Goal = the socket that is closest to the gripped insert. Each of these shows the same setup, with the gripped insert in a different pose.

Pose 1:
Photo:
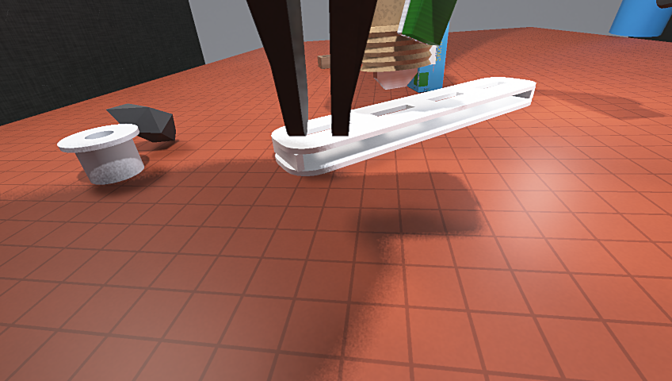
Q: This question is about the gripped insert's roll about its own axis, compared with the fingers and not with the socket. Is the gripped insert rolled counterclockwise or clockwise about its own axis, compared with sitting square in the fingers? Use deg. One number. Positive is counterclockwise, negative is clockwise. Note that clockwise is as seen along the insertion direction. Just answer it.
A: -11
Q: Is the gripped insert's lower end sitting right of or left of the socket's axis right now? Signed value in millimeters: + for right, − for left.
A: 1
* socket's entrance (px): (392, 110)

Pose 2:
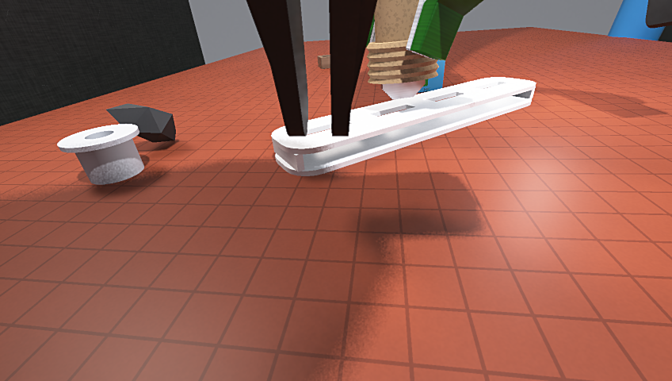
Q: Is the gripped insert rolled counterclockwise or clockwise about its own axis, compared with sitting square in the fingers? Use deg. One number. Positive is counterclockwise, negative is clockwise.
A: -25
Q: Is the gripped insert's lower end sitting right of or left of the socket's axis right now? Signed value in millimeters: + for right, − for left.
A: 5
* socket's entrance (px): (392, 110)

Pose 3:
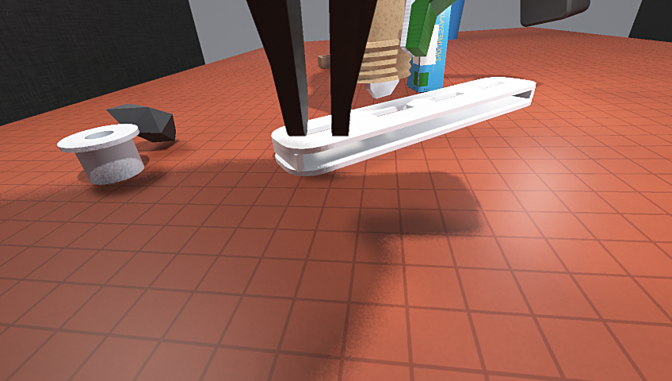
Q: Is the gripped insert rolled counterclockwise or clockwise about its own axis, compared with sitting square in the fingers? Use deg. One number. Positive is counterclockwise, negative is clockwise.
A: -21
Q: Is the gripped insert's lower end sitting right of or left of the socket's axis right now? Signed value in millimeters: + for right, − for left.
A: -5
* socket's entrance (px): (392, 110)

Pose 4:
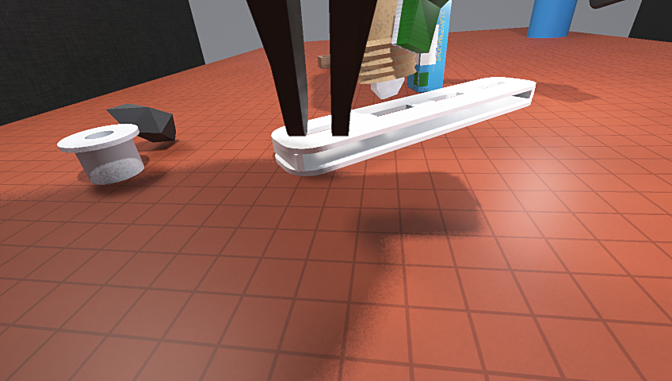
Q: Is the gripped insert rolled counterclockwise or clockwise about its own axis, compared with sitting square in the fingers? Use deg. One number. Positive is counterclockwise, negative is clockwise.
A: 0
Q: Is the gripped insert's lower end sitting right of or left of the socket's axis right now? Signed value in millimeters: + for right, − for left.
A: -2
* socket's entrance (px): (392, 110)

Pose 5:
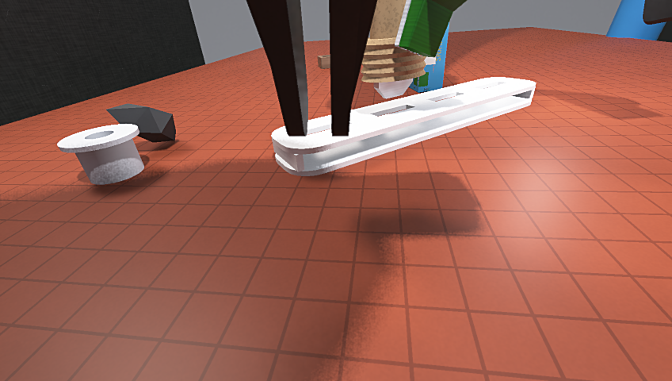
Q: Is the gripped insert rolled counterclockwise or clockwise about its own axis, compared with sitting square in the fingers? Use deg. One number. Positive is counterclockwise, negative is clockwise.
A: 0
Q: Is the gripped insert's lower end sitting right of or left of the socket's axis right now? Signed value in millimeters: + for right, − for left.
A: 0
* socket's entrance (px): (392, 110)

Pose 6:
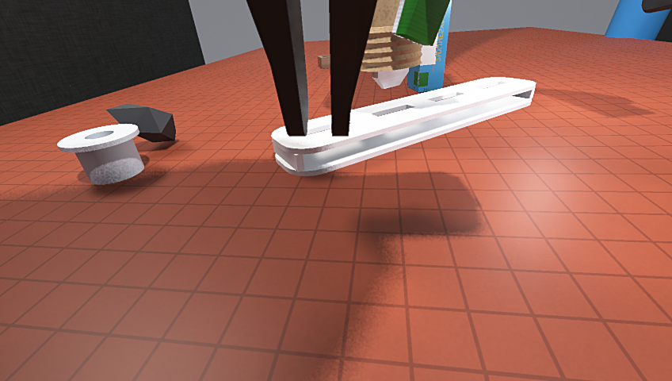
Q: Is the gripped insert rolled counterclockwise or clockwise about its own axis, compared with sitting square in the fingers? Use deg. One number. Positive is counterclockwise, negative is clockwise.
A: 6
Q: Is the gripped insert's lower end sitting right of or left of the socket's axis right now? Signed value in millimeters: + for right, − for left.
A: -1
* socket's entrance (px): (392, 110)
